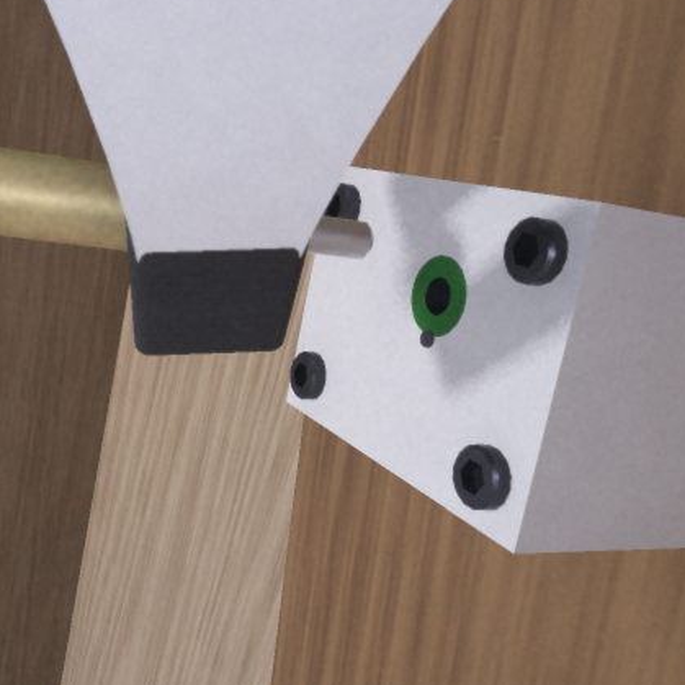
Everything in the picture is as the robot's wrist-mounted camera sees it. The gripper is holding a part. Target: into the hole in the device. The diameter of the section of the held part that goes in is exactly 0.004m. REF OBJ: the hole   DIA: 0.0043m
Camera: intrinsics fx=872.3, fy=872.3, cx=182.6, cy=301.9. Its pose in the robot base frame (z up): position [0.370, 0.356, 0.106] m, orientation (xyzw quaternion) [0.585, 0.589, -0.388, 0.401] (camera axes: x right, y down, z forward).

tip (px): (366, 241)
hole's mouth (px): (438, 296)
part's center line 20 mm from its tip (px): (186, 216)
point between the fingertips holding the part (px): (201, 232)
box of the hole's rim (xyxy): [425, 277, 451, 315]
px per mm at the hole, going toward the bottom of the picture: 9.0
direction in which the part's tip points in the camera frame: [0.96, 0.10, 0.28]
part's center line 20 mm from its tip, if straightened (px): (195, 217)
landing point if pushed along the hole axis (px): (446, 252)
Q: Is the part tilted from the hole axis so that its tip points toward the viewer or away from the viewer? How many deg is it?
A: toward, 7 degrees
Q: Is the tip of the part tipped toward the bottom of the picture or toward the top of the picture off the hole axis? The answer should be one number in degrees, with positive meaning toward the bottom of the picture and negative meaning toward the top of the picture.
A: 0
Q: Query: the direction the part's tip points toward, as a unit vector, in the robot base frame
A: [0.11, 0.11, -0.99]
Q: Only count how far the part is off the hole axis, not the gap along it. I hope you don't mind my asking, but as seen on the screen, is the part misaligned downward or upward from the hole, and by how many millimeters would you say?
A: Upward, 4.9 mm
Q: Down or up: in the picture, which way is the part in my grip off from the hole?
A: up
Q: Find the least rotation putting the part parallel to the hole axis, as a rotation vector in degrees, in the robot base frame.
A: [-7, 1, -1]
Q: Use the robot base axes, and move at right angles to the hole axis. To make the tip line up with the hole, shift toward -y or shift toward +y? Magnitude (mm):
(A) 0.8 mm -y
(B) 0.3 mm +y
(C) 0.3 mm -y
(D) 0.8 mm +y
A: A
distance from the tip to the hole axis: 4.9 mm
